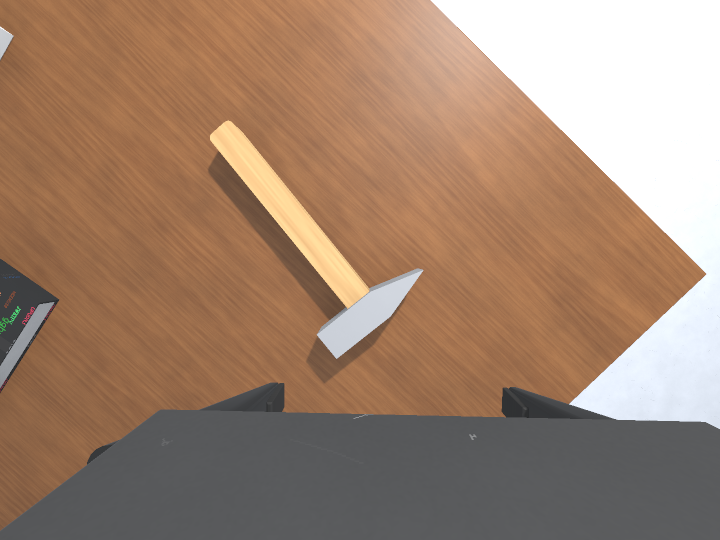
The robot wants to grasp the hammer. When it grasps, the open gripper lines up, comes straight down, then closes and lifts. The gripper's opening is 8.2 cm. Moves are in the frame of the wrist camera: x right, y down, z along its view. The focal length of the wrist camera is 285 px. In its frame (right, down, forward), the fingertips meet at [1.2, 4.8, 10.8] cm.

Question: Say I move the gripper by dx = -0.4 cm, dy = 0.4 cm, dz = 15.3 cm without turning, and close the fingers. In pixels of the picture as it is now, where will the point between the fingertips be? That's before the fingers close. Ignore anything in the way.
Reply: [368, 326]

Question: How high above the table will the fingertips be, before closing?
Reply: 1.5 cm

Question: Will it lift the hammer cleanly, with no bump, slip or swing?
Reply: No

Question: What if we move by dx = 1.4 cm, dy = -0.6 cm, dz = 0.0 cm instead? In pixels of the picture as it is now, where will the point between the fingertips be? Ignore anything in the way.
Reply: [428, 380]

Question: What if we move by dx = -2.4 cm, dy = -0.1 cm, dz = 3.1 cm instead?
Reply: [336, 367]

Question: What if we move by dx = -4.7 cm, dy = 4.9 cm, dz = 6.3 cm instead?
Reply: [302, 432]

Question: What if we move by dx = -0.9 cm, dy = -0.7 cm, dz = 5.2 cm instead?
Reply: [365, 343]

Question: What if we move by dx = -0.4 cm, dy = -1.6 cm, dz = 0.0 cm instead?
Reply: [382, 354]

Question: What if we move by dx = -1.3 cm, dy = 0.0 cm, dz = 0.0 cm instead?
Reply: [358, 397]

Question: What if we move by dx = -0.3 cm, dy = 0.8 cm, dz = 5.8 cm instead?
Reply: [376, 366]
